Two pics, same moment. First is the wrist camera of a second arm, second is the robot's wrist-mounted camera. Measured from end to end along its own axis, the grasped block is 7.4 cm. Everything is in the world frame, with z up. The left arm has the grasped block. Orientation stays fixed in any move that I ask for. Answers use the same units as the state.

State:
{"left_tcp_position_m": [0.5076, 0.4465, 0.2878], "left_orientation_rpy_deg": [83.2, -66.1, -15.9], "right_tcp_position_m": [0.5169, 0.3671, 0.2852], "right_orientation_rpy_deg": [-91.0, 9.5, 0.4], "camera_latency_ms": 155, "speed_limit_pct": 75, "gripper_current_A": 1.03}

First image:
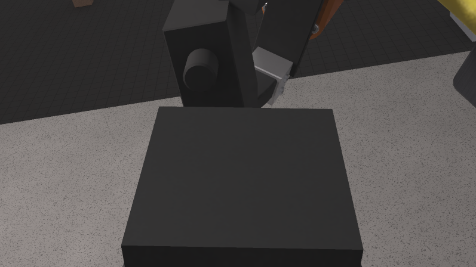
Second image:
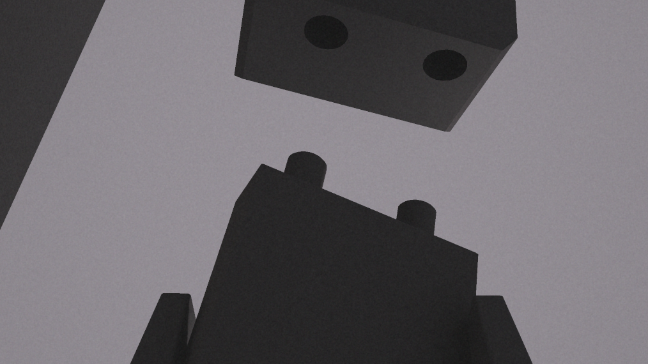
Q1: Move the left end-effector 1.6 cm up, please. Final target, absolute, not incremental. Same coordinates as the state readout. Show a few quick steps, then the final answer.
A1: Now at [0.5076, 0.4465, 0.2878]
Move by [0.0000, 0.0000, 0.0160]
x: 0.5076 + 0.0000 = 0.5076
y: 0.4465 + 0.0000 = 0.4465
z: 0.2878 + 0.0160 = 0.3038
Final answer: [0.5076, 0.4465, 0.3038]
